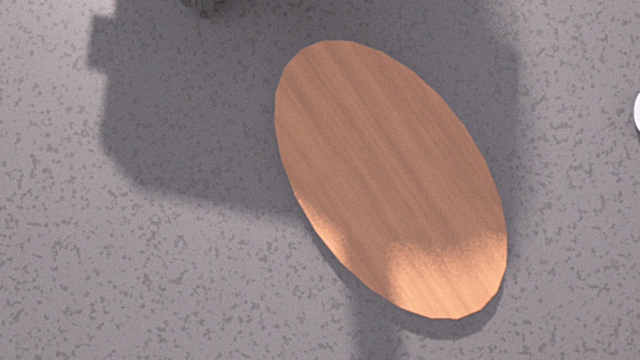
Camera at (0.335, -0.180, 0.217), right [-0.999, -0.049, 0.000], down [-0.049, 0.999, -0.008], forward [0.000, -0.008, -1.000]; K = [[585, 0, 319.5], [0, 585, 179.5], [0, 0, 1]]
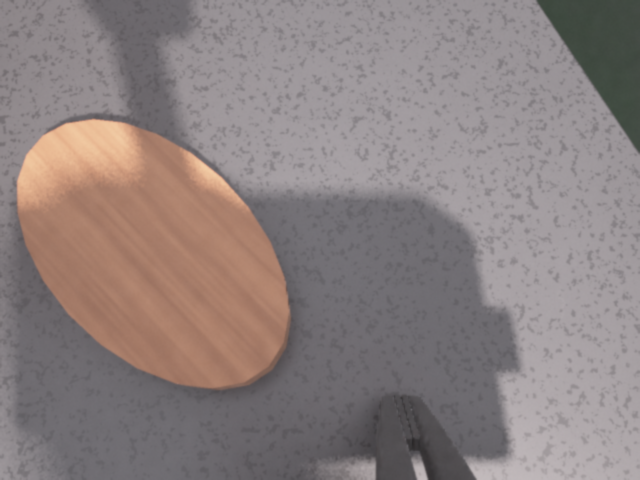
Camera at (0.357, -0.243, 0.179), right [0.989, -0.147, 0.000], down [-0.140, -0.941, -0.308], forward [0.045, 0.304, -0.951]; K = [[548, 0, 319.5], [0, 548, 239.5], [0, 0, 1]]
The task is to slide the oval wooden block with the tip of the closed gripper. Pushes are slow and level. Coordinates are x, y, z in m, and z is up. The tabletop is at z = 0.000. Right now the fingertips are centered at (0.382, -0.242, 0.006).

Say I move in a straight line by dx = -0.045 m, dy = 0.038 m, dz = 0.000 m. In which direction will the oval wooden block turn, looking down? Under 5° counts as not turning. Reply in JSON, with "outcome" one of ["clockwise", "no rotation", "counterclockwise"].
{"outcome": "no rotation"}

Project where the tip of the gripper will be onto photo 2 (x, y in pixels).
(239, 301)

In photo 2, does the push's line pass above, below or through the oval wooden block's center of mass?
Through it

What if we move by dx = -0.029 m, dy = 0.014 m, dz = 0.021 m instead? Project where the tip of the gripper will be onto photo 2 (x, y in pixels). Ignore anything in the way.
(297, 362)

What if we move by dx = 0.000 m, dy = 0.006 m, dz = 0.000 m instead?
(396, 379)

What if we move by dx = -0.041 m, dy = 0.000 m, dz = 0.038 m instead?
(248, 423)

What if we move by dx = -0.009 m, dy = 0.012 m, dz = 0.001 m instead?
(365, 364)
